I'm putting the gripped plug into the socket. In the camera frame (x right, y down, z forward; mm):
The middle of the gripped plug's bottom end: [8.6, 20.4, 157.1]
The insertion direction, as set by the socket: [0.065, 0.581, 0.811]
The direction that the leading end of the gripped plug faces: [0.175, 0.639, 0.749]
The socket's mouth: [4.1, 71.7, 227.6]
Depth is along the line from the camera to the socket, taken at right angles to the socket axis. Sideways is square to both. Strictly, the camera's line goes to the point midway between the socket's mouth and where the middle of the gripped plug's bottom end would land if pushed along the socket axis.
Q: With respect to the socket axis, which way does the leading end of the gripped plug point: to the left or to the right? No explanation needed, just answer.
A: Right
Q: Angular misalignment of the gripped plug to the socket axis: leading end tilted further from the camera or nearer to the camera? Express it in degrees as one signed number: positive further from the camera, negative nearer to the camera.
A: -5
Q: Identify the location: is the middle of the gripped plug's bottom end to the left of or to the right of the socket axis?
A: Right
